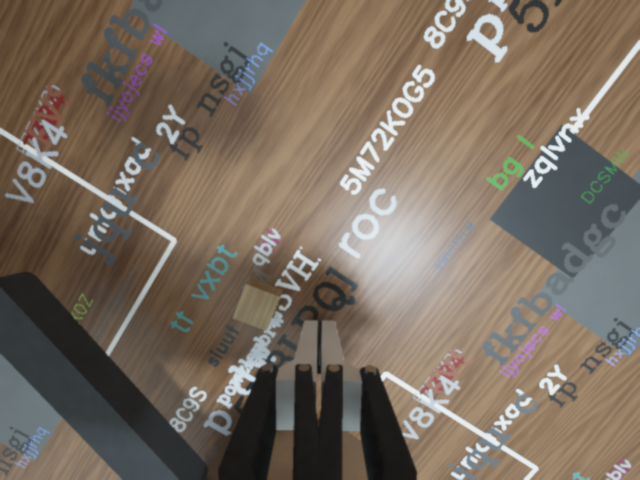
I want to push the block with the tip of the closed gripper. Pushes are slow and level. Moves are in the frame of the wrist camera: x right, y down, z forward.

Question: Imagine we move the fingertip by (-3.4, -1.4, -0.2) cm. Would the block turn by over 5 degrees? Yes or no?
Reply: Yes

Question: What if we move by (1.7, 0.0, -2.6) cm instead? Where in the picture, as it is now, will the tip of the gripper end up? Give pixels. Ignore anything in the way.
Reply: (352, 358)
